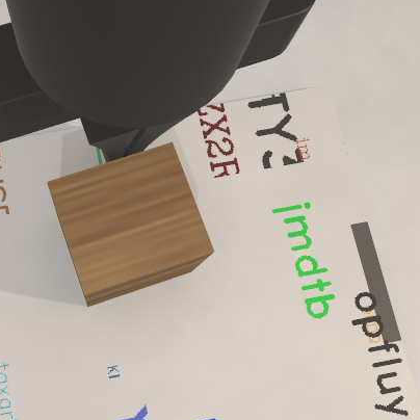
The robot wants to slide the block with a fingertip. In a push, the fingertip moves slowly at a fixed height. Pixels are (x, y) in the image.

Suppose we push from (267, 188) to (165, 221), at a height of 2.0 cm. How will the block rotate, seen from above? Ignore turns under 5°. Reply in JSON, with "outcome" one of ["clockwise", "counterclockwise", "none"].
{"outcome": "none"}
